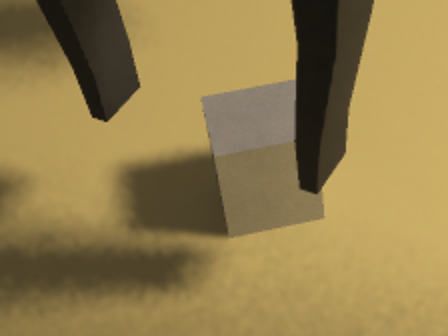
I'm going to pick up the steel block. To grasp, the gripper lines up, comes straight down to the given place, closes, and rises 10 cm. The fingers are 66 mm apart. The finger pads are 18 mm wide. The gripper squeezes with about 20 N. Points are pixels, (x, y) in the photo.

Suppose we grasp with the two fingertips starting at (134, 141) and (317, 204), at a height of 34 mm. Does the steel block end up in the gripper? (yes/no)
no
